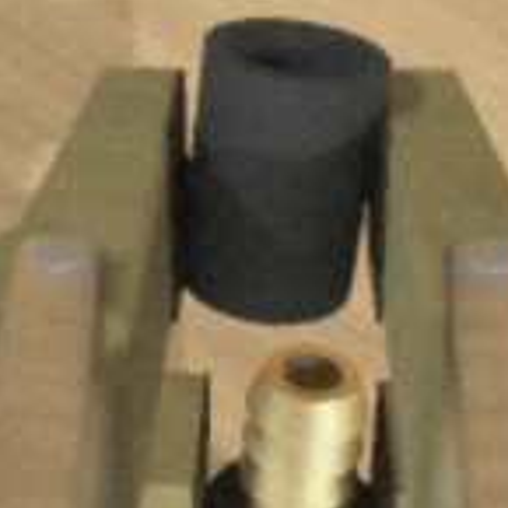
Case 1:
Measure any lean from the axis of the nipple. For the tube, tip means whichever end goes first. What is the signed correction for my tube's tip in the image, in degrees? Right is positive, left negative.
2°
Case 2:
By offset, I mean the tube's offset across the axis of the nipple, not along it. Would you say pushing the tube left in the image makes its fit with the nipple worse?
Yes
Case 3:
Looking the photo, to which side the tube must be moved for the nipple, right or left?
Right
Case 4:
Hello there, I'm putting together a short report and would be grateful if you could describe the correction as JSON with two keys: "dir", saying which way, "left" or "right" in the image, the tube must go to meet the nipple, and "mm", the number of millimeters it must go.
{"dir": "right", "mm": 7}
